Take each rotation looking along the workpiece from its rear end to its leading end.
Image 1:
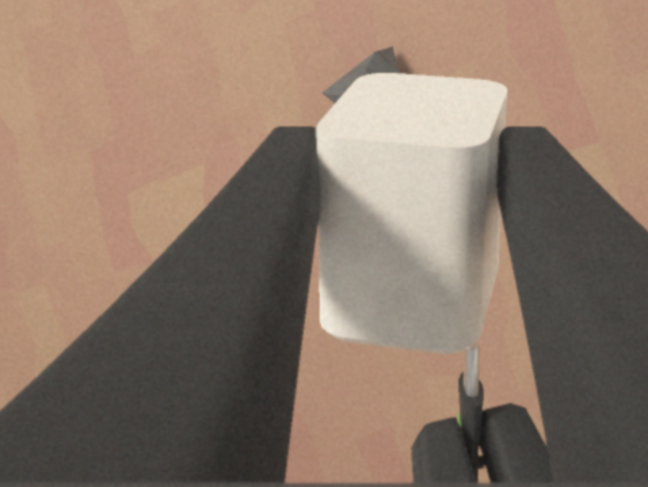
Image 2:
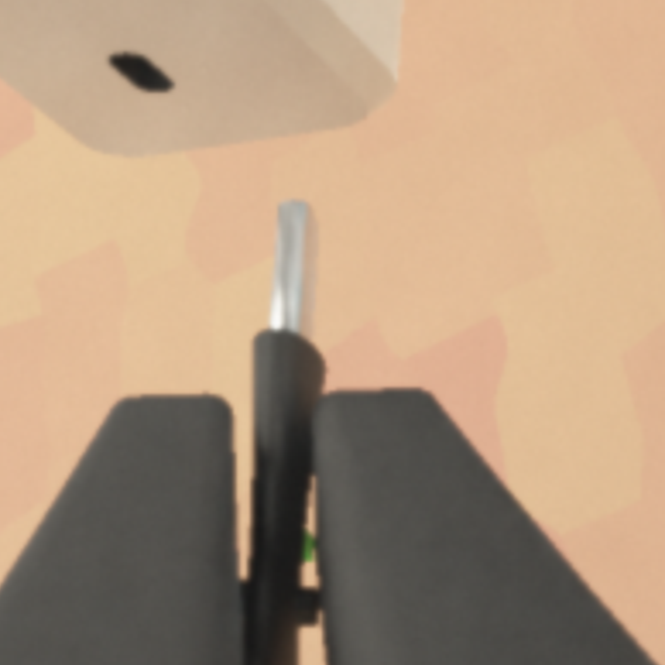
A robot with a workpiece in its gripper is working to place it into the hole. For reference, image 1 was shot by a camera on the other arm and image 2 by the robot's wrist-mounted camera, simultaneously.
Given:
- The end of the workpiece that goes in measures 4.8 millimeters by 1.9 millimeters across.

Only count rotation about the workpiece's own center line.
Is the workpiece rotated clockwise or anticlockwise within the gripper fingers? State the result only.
Anticlockwise
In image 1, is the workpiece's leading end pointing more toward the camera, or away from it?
Toward
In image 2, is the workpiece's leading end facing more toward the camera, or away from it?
Away
